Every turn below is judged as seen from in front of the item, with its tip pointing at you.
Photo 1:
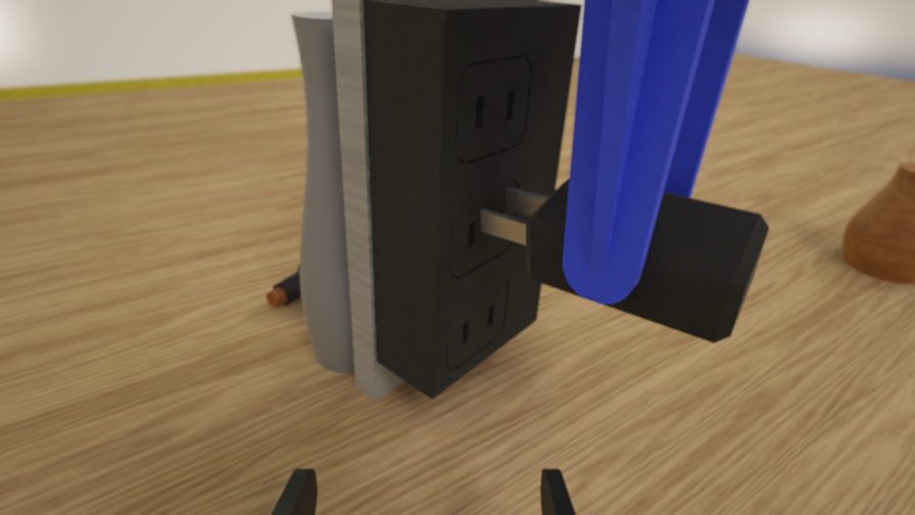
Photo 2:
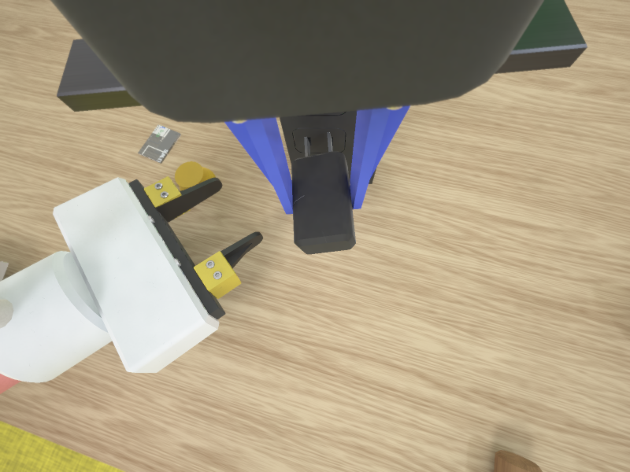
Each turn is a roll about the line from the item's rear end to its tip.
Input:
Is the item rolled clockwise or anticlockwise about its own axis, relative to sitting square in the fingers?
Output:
Clockwise
